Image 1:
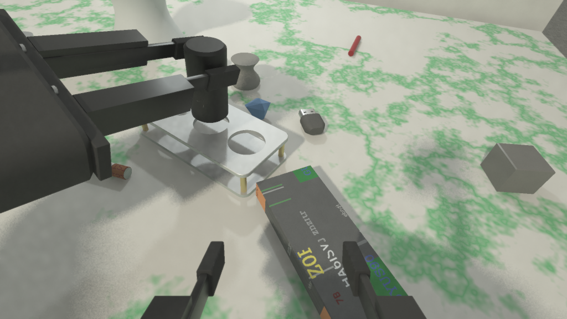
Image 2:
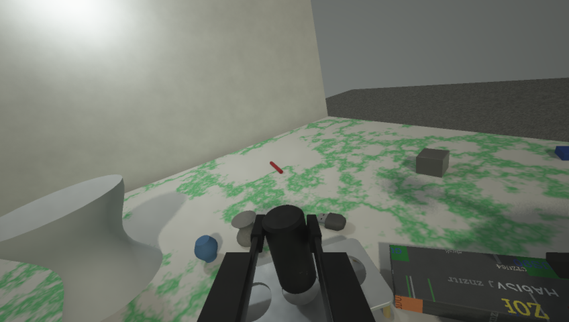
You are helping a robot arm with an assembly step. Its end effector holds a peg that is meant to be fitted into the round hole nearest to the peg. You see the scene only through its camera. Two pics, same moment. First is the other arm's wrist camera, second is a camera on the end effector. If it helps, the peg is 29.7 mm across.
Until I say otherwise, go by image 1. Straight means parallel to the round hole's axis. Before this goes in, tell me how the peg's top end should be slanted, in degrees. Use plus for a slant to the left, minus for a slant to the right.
+2°
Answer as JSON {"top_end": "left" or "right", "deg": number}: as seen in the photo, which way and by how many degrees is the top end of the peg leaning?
{"top_end": "right", "deg": 2}
